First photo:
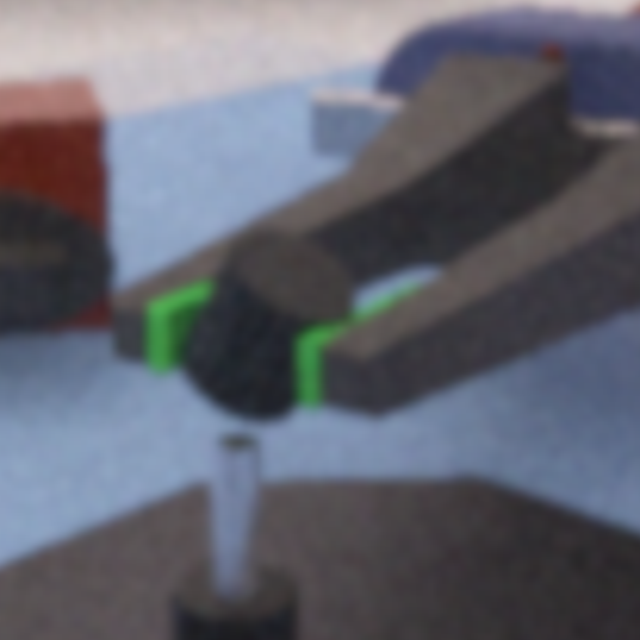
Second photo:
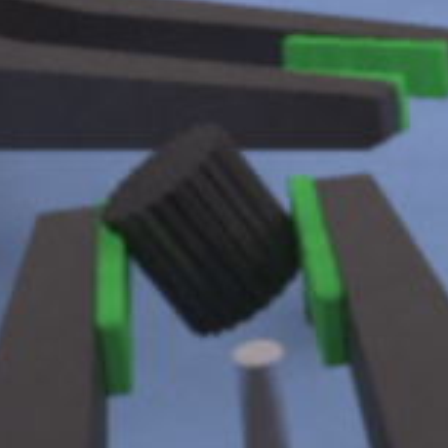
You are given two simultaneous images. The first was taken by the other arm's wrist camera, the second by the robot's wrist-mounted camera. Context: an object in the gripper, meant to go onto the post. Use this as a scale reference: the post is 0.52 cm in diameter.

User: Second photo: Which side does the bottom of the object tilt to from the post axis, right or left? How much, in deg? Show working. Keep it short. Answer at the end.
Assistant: Bottom at (250, 286)
10 mm back along its center line: (192, 212)
If it were straight, that would be at (240, 196)
The difference has a component of 50.1 px left
At about 10.05 px/mm, that's 50.1 / 10.05 = 5.0 mm
Its top leans asin(5.0 / 10) = 30° that way, so its bottom points right
Answer: 30 deg right

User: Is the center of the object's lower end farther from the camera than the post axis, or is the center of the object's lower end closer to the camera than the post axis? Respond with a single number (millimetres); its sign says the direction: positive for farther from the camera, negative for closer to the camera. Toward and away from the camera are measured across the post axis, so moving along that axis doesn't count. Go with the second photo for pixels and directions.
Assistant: 0.0
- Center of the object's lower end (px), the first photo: (238, 377)
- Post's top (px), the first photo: (238, 441)
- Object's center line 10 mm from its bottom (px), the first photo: (274, 311)
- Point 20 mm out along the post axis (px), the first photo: (238, 269)
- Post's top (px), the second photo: (258, 352)
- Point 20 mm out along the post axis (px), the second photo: (238, 174)
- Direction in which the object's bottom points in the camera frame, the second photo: [0.57, 0.78, 0.26]
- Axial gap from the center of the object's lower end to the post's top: 7.7 mm
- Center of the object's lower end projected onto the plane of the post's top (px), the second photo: (257, 352)
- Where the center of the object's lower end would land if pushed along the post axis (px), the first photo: (238, 441)
